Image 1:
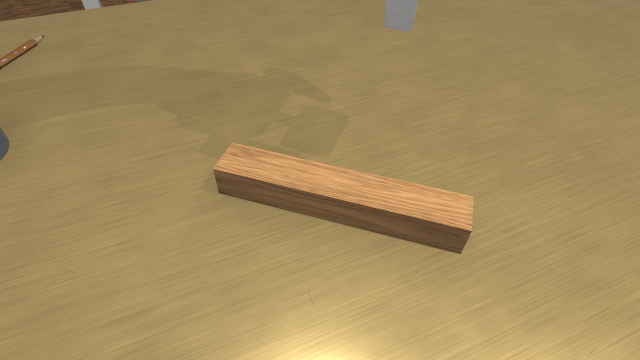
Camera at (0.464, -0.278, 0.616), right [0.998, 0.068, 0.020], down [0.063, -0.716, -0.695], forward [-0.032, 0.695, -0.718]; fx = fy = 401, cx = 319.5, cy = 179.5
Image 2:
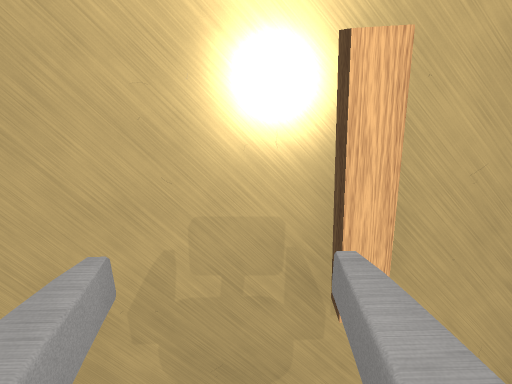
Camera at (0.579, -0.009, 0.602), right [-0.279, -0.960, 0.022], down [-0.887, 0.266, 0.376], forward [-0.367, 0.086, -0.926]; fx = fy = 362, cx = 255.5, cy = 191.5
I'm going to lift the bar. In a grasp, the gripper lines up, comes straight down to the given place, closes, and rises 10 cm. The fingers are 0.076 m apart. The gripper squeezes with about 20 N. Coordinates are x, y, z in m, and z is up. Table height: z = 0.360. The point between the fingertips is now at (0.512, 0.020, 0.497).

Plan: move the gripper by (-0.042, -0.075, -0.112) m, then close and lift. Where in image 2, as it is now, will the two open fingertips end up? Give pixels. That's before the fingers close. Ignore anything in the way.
(305, 198) and (420, 196)

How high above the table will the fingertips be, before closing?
0.025 m

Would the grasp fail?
No
